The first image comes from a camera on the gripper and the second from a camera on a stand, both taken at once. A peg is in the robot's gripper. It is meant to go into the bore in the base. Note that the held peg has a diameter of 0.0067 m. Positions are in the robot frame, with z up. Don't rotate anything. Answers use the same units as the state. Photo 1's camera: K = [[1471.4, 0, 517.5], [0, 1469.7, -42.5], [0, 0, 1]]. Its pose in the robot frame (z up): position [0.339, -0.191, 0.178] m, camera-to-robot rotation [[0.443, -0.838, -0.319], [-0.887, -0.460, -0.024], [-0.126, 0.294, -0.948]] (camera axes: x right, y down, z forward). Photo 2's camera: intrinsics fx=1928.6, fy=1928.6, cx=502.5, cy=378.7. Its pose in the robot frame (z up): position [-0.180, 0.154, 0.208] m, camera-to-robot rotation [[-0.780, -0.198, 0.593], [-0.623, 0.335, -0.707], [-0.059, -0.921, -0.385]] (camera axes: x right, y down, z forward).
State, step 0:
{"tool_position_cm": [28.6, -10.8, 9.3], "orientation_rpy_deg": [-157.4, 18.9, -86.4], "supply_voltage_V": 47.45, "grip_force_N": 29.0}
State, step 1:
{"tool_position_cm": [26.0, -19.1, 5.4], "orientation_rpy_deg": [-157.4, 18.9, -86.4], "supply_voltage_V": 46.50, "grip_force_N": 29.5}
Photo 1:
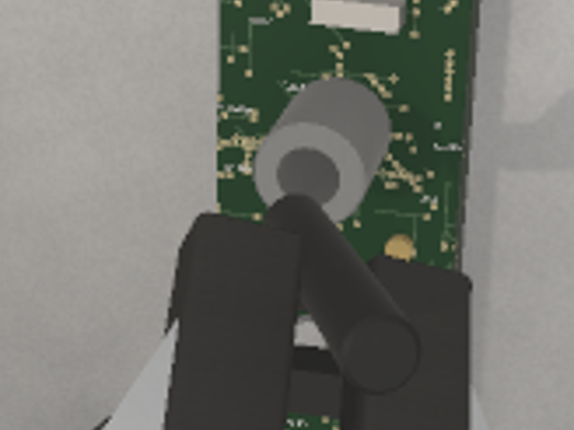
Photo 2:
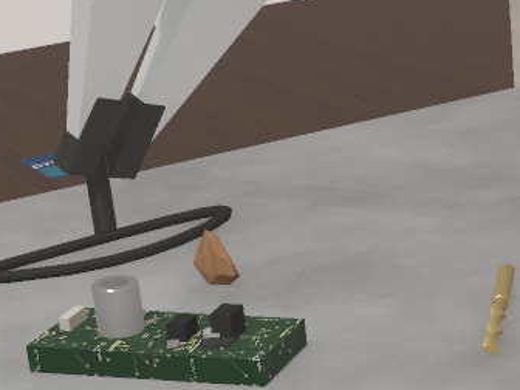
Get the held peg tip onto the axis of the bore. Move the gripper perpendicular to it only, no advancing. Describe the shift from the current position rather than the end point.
[-0.2, 0.1, 0.0]
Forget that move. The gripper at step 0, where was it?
[28.6, -10.8, 9.3]
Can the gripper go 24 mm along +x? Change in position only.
[2.4, 0.0, 0.0]
